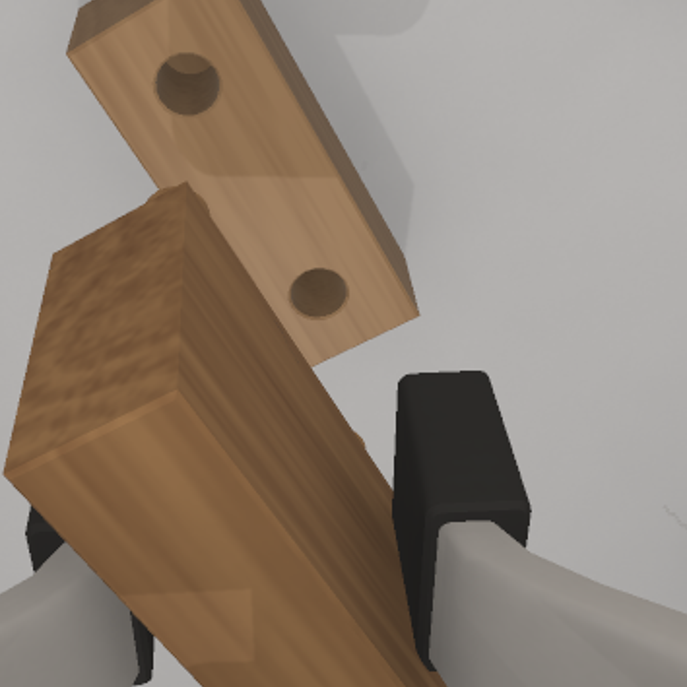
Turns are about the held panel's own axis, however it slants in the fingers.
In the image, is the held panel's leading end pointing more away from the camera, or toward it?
away

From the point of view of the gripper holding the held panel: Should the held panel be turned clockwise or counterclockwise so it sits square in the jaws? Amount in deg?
27.5° clockwise
